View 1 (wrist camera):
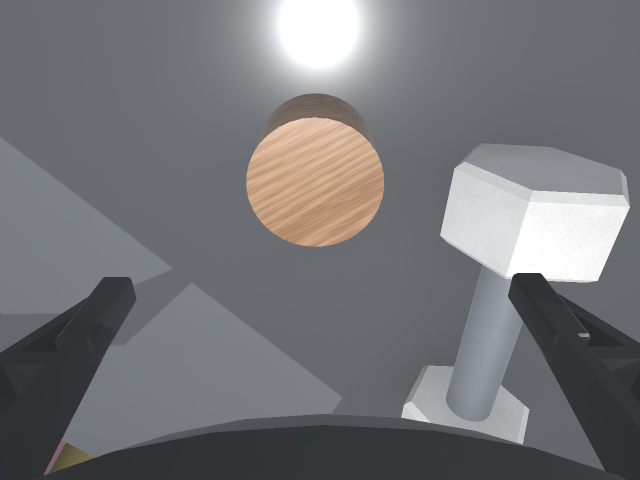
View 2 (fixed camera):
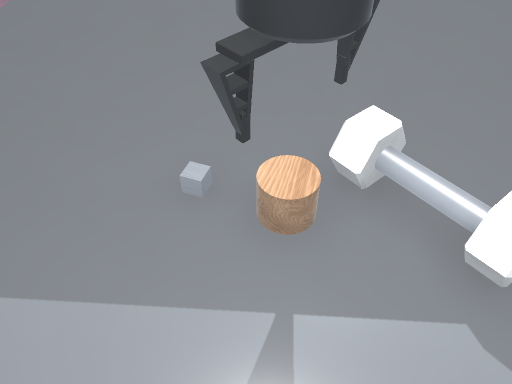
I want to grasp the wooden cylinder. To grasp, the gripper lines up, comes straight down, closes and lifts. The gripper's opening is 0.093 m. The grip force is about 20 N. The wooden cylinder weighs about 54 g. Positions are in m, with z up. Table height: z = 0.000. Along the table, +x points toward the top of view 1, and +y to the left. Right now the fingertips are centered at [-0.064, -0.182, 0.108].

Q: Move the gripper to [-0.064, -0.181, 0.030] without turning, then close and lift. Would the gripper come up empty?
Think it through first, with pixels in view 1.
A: Open fingertips: [200, 175] and [432, 173]
Their height above the table: 0.030 m
Way in: clear.
The fingers overlap it by 0.013 m from their tips.
Width at the pads: 0.051 m
Once gripped, the pads press on it head-on.
Weight: about 54 g
Center of mass: [315, 167], 0.001 m horizontally from the middle of where it's gripped
The pads can hold that.
Answer: No
